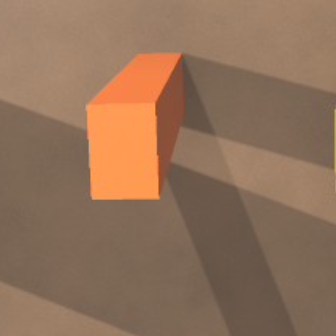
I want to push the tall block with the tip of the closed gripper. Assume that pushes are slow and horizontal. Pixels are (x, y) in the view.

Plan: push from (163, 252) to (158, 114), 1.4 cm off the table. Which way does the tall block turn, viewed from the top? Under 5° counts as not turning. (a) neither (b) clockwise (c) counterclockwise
a

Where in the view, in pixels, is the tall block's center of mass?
(146, 110)
